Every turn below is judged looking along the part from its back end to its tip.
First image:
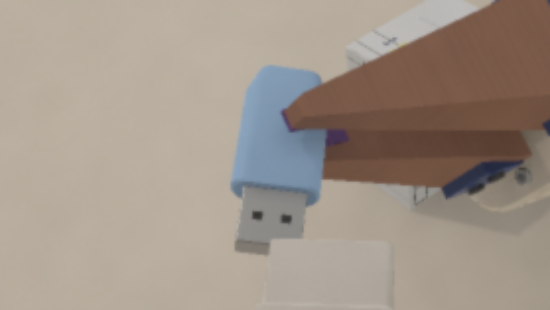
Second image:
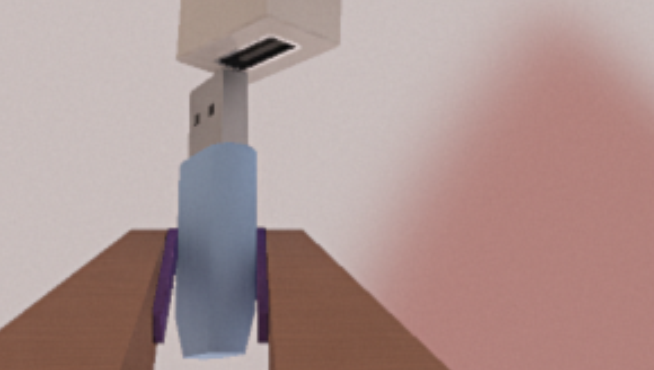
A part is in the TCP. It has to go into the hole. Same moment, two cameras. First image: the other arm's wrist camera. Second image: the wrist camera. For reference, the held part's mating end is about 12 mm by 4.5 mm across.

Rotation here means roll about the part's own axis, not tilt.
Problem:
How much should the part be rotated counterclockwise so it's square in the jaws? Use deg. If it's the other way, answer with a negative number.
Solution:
27
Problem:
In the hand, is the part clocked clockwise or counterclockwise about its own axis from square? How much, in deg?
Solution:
27° clockwise
